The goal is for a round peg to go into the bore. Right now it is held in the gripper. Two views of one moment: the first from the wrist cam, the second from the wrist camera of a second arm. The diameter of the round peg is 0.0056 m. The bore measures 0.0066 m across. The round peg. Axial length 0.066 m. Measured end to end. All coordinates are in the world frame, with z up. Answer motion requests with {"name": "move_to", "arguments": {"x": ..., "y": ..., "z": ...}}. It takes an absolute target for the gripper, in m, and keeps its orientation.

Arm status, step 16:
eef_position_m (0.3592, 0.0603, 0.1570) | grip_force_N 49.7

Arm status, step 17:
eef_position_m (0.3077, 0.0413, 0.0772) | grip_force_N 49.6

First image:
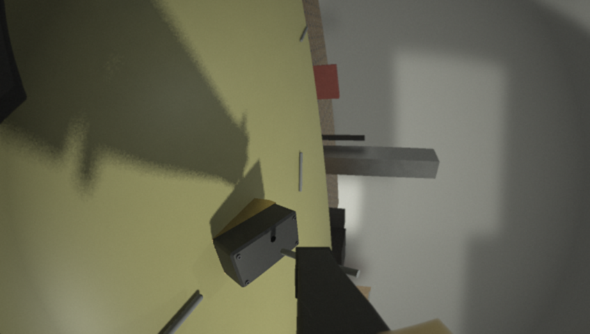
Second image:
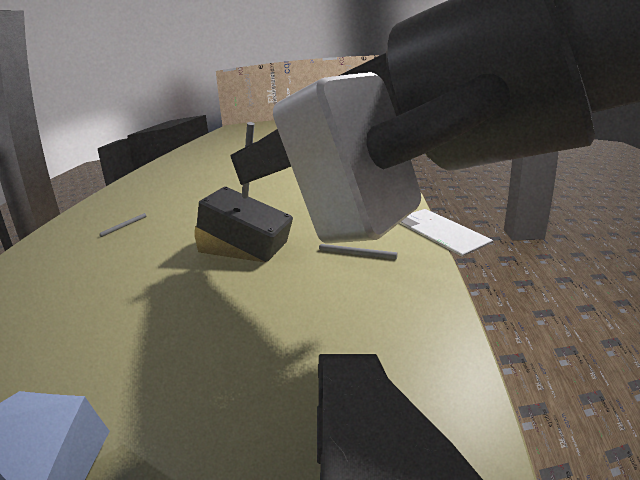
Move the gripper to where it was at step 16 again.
{"name": "move_to", "arguments": {"x": 0.3592, "y": 0.0603, "z": 0.1570}}
